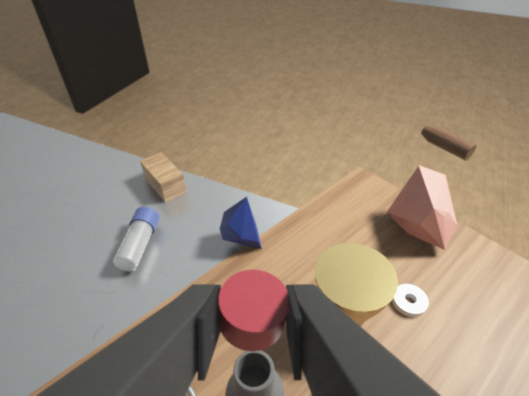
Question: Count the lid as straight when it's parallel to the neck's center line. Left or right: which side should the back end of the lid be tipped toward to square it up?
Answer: Left
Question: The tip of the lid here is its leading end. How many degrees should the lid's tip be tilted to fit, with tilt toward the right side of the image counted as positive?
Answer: 6°
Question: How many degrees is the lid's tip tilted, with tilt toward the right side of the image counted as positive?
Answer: -6°
